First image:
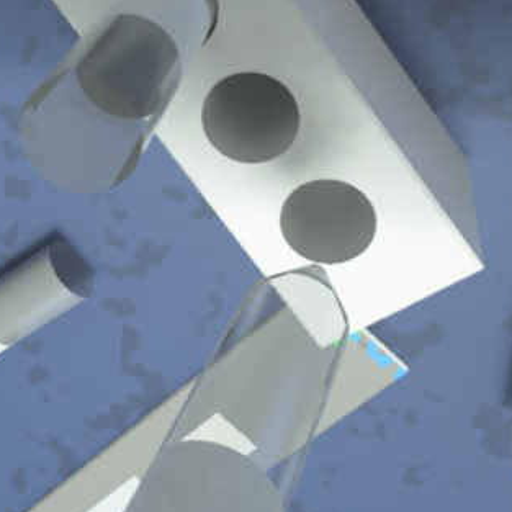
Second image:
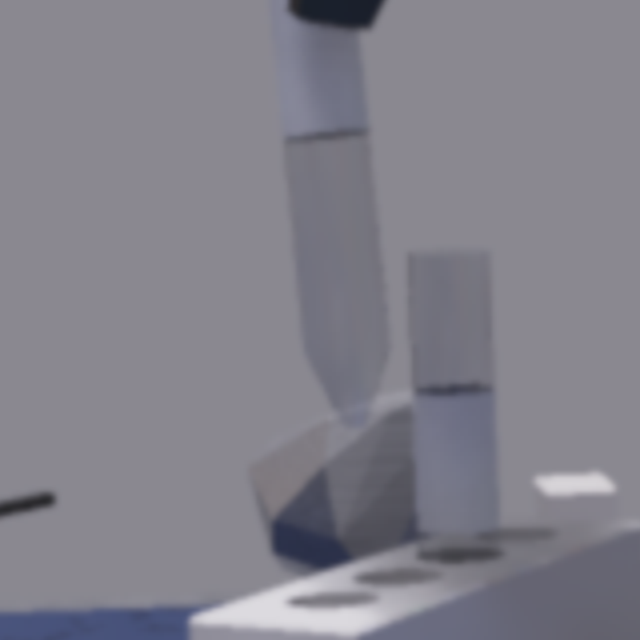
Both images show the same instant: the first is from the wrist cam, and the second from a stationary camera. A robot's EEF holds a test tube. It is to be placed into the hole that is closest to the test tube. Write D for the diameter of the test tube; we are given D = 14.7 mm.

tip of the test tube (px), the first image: [315, 275]
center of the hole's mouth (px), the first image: [327, 222]
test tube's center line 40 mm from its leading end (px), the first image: [238, 444]
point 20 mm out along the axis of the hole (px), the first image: [320, 281]
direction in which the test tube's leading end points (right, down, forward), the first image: [0.39, -0.41, 0.83]
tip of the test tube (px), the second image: [355, 427]
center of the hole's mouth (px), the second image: [332, 600]
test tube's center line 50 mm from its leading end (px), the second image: [326, 132]
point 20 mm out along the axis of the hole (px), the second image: [327, 481]
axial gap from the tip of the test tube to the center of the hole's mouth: 28.5 mm
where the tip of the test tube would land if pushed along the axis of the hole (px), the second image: [362, 596]
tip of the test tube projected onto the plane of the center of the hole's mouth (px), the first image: [325, 191]
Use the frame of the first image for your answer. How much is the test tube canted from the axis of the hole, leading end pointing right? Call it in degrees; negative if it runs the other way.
+9
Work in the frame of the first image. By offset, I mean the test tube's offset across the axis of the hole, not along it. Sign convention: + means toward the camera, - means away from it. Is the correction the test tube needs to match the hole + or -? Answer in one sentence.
The correction is -.
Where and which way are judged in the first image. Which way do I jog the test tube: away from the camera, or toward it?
away
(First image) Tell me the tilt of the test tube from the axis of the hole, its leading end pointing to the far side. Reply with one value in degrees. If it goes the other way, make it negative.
-1
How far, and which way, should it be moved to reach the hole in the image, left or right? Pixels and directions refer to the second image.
5.1 mm left
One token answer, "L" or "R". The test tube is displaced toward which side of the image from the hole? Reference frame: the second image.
R
